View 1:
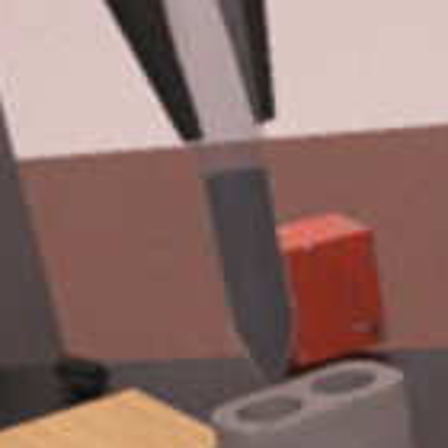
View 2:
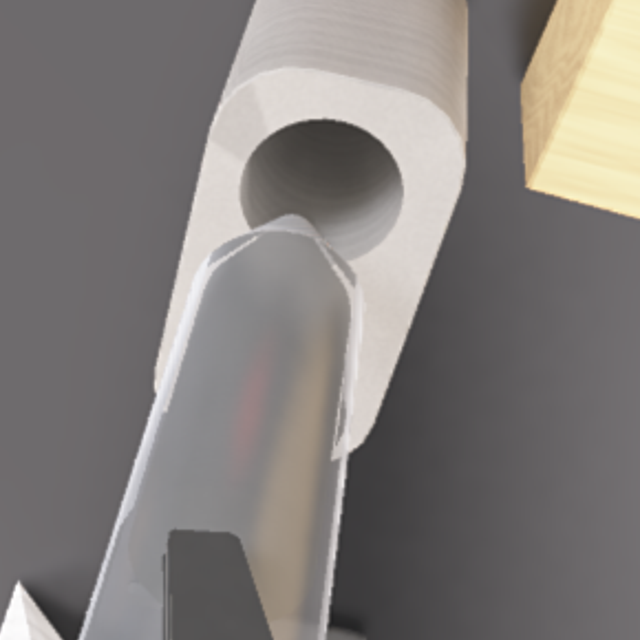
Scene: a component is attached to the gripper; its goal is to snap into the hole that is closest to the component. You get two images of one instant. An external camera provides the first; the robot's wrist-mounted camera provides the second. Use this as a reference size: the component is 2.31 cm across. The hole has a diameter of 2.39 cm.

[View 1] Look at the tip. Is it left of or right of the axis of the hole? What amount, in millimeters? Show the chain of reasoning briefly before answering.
Tip at (275, 384), hole at (269, 409)
Gap along the axis ≈ 8.7 mm
Pushed straight in, it lands at (279, 408)
Its miss has a component of 9.8 px right
Scale that way ≈ 2.9 px/mm
Offset = 9.8 / 2.9 = 3.4 mm
=> right, 3.4 mm
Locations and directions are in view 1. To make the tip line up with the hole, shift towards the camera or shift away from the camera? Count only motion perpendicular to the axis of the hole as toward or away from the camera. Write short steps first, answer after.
View 1: tip at (275, 384), hole at (269, 409)
View 2: tip at (292, 232), hole at (320, 194)
Let g be the gap along the axis, d the offset away from view 1's camera, and s the offset to the right in view 1
s ≈ 3.4 mm
In view 1 it looks 7.8 mm out along the axis: 0.94 g + 0.33 d = 7.8
In view 2 it looks -2.9 mm across the axis (right is positive): 0.83 d - 0.55 s = -2.9
Solving: g = 8.7 mm, d = -1.2 mm
=> away
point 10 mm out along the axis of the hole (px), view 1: (264, 381)
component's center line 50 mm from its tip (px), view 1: (247, 240)
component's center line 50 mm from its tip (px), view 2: (246, 439)
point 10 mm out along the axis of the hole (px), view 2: (313, 227)
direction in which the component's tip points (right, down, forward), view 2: [0.25, -0.61, 0.75]
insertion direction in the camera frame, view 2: [0.25, -0.61, 0.75]
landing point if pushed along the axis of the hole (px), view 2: (298, 204)
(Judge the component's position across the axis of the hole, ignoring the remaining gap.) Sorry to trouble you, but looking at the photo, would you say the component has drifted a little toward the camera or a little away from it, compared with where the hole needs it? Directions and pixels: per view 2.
away
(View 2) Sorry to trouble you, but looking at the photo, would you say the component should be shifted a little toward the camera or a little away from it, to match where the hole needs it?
toward
